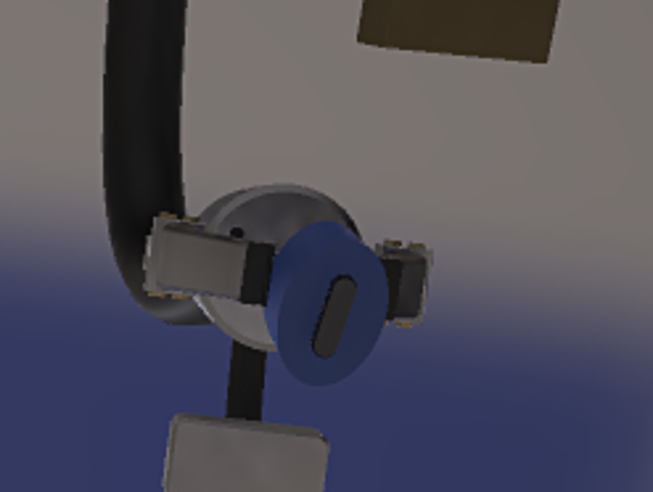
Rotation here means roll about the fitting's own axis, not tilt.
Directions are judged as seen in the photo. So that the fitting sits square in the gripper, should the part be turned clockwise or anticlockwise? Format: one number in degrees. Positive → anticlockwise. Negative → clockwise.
9
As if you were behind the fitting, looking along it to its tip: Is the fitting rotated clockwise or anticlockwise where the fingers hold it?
Anticlockwise
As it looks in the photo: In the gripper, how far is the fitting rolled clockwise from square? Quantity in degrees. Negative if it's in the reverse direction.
9
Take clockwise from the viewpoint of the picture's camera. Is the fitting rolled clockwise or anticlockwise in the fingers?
Clockwise
